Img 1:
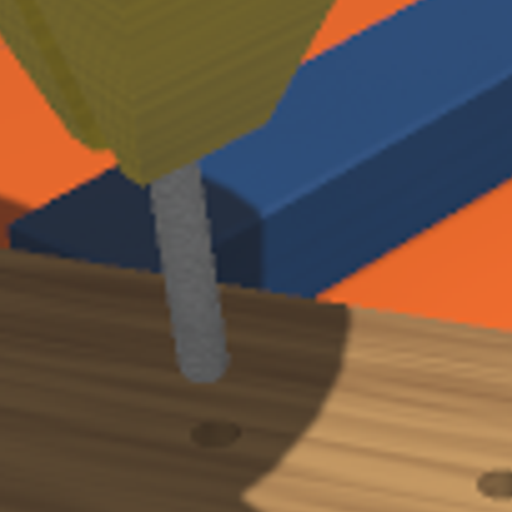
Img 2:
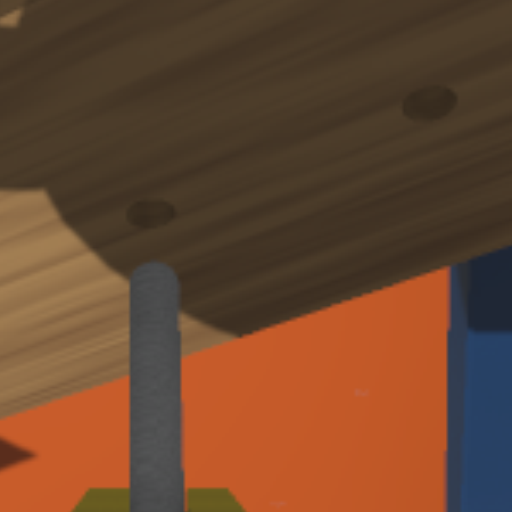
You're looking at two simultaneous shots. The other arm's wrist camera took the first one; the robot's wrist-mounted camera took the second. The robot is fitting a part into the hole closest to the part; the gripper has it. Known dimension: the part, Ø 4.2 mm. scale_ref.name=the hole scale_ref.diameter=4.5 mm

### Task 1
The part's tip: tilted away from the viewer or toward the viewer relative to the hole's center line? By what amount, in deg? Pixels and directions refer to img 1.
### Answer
away, 5°

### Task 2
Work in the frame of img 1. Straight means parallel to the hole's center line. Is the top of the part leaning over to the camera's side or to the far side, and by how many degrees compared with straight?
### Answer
To the camera's side, 5 degrees.

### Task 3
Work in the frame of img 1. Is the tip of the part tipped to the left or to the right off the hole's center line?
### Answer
right

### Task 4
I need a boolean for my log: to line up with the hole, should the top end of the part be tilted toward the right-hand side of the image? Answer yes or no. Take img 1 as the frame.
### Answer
yes
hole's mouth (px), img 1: [216, 434]
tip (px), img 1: [206, 377]
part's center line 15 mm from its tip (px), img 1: [183, 236]
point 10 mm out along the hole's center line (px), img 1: [208, 336]
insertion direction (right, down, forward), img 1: [0.03, 0.78, 0.63]
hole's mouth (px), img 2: [150, 214]
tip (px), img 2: [153, 267]
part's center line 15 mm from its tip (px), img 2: [155, 412]
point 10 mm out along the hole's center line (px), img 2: [156, 309]
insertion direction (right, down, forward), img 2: [-0.04, -0.85, 0.53]
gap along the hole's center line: 6.1 mm
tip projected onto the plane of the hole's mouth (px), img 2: [150, 210]
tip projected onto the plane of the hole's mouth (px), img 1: [210, 436]
